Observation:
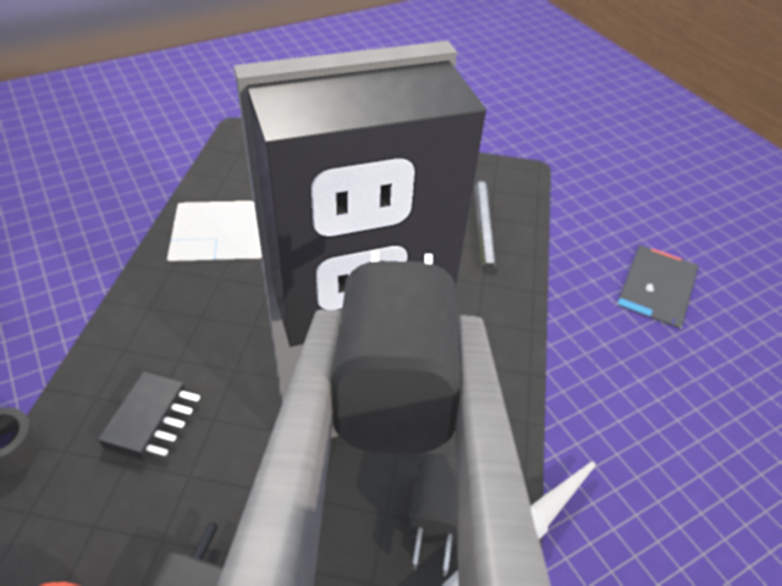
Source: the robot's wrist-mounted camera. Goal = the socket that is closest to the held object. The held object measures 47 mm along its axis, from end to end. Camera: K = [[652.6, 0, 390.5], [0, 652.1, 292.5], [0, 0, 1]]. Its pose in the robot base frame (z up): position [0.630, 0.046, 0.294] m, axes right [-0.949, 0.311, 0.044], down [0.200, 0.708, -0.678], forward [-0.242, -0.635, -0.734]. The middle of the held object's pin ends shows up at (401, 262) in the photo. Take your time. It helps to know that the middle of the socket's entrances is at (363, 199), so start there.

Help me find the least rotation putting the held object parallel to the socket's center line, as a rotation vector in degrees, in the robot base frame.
[-7, 0, 21]

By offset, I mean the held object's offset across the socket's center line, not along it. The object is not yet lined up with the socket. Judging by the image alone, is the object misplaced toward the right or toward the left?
Toward the right

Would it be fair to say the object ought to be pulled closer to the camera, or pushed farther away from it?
pushed

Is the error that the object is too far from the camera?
No

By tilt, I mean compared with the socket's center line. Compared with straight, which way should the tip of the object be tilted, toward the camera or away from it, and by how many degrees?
Toward the camera, 14.3°

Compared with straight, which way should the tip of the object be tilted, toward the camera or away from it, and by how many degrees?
Toward the camera, 14.3°

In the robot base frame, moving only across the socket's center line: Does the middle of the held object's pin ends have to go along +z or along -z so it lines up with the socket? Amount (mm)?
5.3 mm -z

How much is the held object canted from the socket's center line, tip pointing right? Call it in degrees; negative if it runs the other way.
16.8

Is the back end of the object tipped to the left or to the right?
left
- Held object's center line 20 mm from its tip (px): (398, 318)
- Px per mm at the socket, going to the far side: 2.7
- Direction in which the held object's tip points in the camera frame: [0.04, -0.64, 0.76]
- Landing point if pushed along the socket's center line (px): (364, 184)
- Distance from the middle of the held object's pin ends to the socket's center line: 5.3 mm
